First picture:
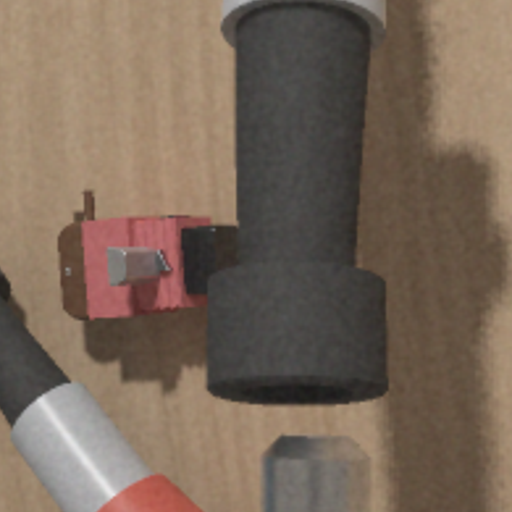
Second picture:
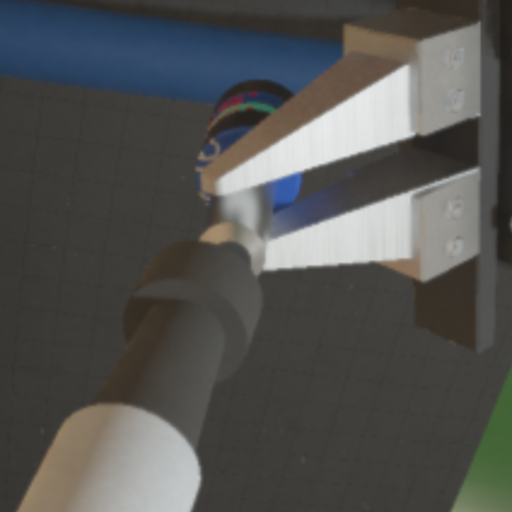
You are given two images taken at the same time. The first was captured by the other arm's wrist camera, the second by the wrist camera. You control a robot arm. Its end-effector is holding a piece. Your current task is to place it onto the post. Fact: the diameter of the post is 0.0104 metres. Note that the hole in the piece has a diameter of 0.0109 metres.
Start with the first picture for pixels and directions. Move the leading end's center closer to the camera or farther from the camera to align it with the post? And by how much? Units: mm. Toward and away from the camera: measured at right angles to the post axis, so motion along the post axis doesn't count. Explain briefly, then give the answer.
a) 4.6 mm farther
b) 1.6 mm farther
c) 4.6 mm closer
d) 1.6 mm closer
The first picture: leading end at [297, 393], post at [316, 435]
The second picture: leading end at [203, 292], post at [229, 260]
Let g be the gap along the axis, d the offset away from the first picture's camera, and s the offset to the right in the first picture
s ≈ -1.9 mm
In the first picture it looks 4.0 mm out along the axis: 1.0 g + 0.03 d = 4.0
In the second picture it looks -2.9 mm across the axis (right is positive): -0.85 d - 0.53 s = -2.9
Solving: g = 3.9 mm, d = 4.6 mm
So: c
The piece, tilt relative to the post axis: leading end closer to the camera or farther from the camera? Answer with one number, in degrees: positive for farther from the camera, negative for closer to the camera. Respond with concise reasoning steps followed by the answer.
If it were straight, the piece would be seen about 90° from end-on
It's seen about 99° from end-on
Its rear end leans 99 - 90 = 9° farther from the camera, so its leading end points closer to the camera
So: -9
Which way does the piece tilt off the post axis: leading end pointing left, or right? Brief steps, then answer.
Leading end at [297, 393]
30 mm back along its center line: [300, 103]
If it were straight, that would be at [310, 89]
The difference has a component of 9.4 px left
At about 9.72 px/mm, that's 9.4 / 9.72 = 1.0 mm
Its rear end leans asin(1.0 / 30) = 2° that way, so its leading end points right
So: right
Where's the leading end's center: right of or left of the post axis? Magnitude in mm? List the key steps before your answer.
Leading end at [297, 393], post at [316, 435]
Gap along the axis ≈ 3.9 mm
Pushed straight on, it lands at [296, 433]
Its miss has a component of 19.4 px left
Scale that way ≈ 10.48 px/mm
Offset = 19.4 / 10.48 = 1.9 mm
So: 1.9 mm left
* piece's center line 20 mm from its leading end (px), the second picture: [166, 373]
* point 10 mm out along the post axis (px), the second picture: [223, 292]
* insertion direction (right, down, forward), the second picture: [-0.01, -0.42, 0.91]
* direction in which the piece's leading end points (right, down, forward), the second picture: [0.12, -0.49, 0.86]
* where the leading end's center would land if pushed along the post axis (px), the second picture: [205, 280]
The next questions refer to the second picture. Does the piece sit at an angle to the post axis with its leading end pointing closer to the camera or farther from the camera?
closer
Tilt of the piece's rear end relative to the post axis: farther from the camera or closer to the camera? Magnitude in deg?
6° farther
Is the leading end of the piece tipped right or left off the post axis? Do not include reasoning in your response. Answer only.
right
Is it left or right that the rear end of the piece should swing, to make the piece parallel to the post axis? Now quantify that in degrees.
6° right
